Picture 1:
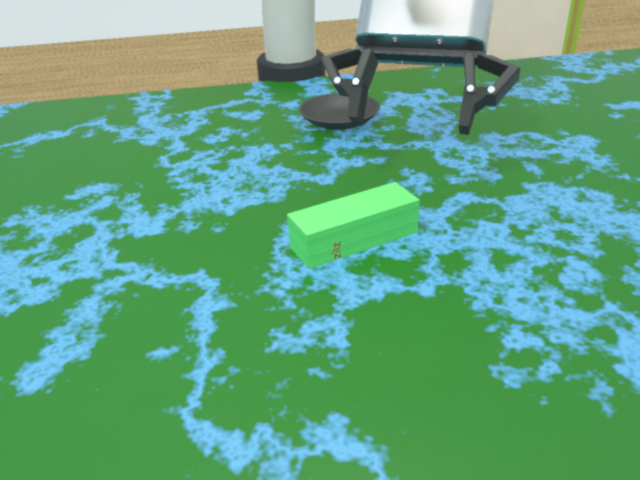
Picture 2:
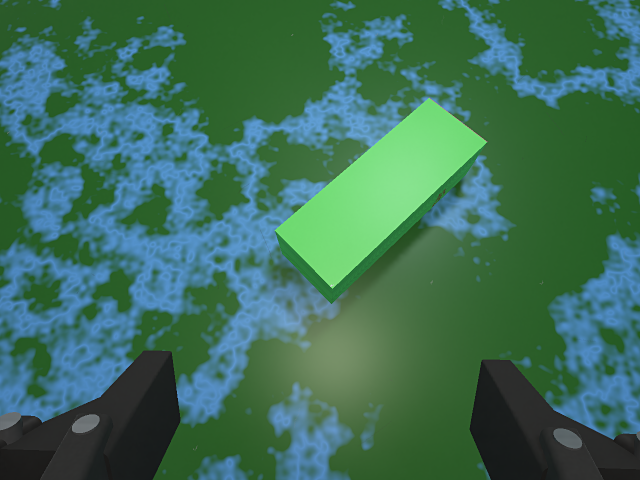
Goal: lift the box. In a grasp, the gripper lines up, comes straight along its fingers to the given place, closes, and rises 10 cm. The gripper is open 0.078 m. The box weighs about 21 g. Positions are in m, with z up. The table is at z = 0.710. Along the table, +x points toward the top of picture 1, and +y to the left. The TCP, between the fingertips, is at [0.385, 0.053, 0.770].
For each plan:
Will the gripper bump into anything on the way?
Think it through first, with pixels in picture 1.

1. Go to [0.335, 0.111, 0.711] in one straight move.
Path of the gripper's tip: [408, 125] to [338, 226]
Height above the table: 0.060 m to 0.001 m
After 0.064 m, a finger hits the box at [411, 194].
Answer: Yes
